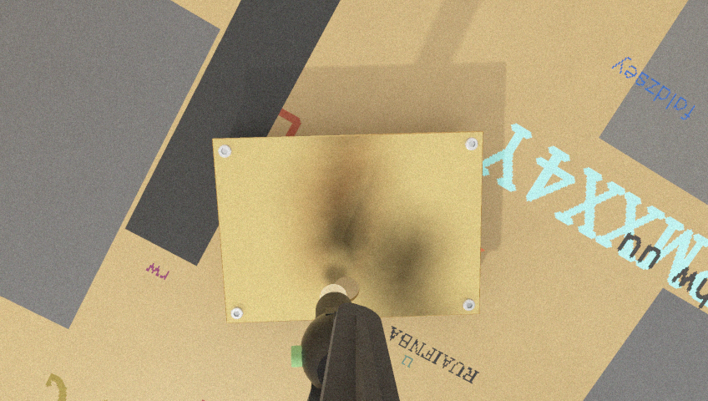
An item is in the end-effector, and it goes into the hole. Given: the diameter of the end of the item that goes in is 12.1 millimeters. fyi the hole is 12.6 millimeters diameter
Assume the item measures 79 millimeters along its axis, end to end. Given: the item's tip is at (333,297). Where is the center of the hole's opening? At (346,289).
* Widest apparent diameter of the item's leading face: 26 px
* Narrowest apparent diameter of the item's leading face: 25 px
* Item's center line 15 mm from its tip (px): (334,306)
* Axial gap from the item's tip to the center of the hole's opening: 14 mm
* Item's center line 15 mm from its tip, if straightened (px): (333,310)
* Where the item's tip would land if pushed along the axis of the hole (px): (333,285)
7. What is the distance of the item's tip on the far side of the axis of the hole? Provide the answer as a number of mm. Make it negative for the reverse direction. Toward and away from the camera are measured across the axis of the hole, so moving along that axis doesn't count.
-2
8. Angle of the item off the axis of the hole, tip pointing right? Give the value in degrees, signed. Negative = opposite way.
-2
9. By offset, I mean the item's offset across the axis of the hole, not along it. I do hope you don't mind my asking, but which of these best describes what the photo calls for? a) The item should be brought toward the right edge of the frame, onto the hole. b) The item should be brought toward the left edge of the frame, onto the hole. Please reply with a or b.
a
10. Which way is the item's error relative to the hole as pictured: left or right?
Left
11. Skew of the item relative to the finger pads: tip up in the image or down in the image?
Down
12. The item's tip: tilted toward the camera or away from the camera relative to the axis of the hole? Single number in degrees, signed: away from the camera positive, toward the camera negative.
6
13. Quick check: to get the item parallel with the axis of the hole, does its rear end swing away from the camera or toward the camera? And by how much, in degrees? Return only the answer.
Away, 6°
